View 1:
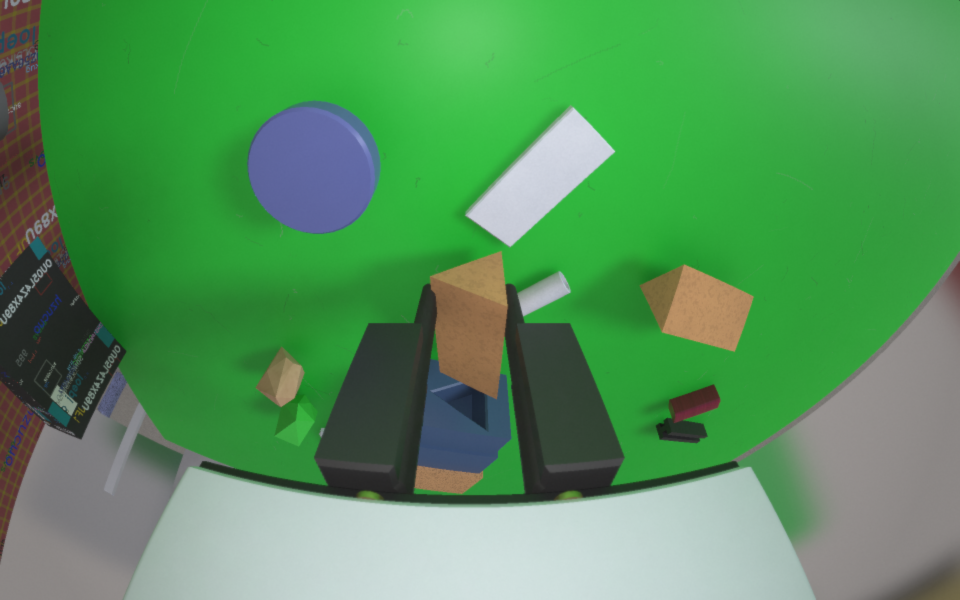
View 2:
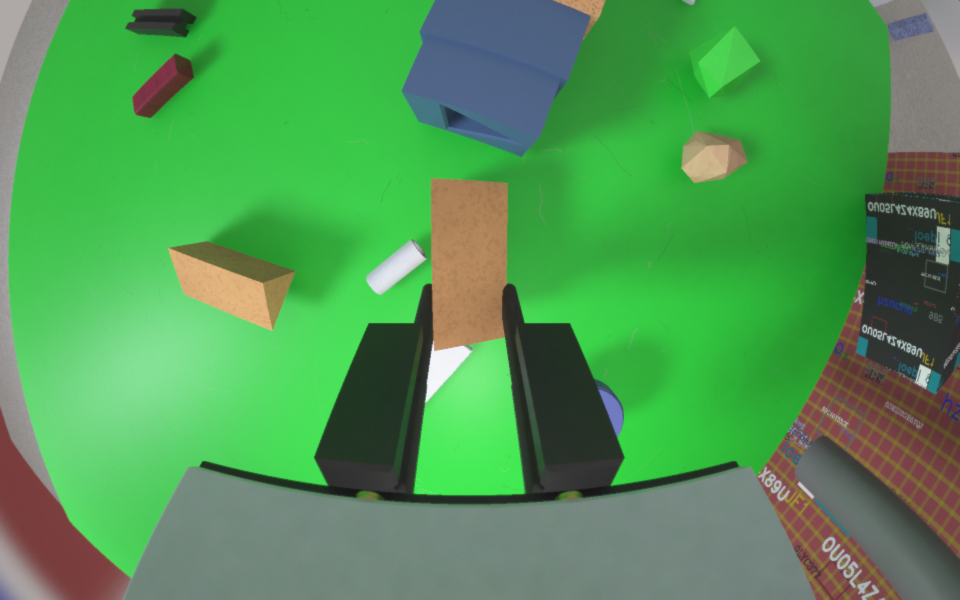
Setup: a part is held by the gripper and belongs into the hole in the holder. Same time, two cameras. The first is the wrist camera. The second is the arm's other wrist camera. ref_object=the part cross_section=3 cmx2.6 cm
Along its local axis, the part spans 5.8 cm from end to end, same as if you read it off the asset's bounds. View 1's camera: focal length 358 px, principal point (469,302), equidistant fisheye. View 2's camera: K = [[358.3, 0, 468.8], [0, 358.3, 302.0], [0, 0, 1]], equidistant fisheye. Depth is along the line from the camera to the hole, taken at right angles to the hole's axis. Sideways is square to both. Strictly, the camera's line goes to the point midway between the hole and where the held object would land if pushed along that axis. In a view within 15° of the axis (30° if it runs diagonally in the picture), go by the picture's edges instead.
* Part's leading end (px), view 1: (476,371)
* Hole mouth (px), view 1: (468,398)
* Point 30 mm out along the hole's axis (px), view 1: (491,365)
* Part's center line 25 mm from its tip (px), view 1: (477,337)
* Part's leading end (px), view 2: (459,182)
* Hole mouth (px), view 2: (470,126)
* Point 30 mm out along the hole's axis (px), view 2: (441,203)
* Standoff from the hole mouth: 2.06 cm
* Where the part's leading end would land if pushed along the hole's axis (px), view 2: (478,131)
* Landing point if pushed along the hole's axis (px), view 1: (462,393)
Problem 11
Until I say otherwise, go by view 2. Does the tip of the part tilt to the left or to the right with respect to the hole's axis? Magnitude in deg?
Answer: 20° left
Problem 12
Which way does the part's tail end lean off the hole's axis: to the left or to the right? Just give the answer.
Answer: Right
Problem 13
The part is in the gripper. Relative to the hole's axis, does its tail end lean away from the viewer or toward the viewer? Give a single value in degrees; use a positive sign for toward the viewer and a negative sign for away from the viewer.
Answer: 2
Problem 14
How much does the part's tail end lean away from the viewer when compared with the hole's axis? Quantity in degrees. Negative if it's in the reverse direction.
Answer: -2
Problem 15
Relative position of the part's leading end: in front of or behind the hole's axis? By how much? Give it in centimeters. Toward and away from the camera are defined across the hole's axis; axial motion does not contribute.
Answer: 0.17 cm behind
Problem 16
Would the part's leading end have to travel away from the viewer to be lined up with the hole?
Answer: No
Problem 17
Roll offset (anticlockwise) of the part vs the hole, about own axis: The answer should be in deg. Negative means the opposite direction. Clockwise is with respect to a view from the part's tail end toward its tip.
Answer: 0
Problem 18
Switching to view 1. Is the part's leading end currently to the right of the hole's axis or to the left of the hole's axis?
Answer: Left
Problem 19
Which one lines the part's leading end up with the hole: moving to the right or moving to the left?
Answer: Right
